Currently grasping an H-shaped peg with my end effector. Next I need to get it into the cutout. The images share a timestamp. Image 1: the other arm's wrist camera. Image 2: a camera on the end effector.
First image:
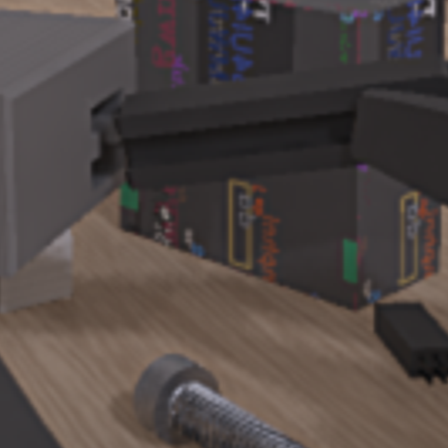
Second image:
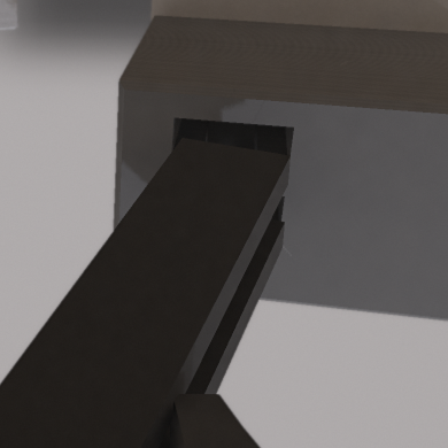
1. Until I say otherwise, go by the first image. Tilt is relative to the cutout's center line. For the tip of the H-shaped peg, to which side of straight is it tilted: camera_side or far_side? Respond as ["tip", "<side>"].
["tip", "camera_side"]

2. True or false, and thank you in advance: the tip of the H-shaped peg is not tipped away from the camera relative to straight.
True

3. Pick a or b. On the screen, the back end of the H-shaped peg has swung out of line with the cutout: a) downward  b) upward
b

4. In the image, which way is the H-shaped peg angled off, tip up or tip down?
Tip down

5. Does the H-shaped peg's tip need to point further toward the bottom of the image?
No

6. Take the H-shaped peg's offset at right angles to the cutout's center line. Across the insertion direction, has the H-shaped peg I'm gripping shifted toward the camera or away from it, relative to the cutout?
It has shifted toward the camera.
